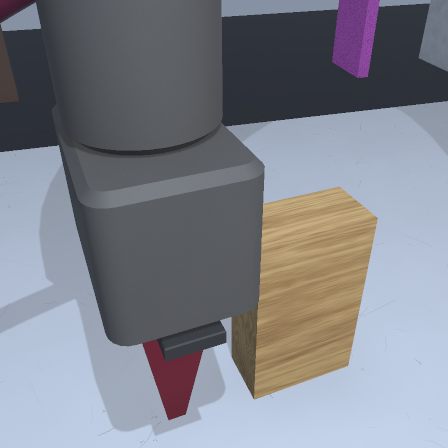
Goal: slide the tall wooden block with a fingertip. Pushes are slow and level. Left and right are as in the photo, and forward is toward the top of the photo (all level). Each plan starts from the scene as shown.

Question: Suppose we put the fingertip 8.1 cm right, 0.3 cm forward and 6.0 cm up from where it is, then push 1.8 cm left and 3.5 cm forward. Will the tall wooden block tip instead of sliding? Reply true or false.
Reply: true

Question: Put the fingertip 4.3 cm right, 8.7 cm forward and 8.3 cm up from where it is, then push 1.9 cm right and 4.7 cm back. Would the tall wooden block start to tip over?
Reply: Yes.

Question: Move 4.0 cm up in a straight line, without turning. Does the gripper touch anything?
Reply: No
